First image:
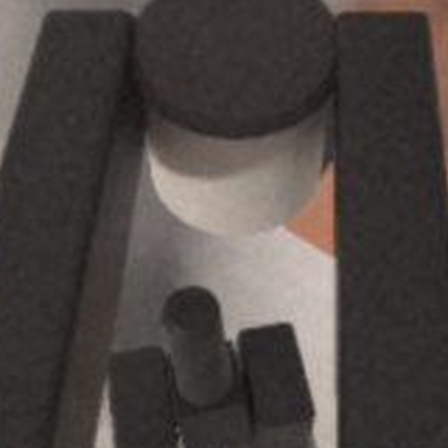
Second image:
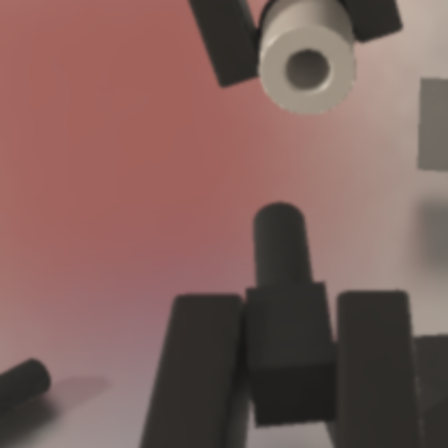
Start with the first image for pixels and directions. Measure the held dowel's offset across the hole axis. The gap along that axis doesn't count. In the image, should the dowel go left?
No
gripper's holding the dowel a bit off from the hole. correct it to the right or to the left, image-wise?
to the right
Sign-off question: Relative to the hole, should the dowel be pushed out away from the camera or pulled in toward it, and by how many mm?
In toward the camera, 6 mm
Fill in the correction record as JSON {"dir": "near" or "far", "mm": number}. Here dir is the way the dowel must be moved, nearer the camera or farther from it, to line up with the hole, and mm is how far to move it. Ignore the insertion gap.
{"dir": "near", "mm": 6}
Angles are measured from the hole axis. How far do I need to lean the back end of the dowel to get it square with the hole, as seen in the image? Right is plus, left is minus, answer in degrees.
-4°
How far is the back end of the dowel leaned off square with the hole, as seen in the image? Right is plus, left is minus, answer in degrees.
4°
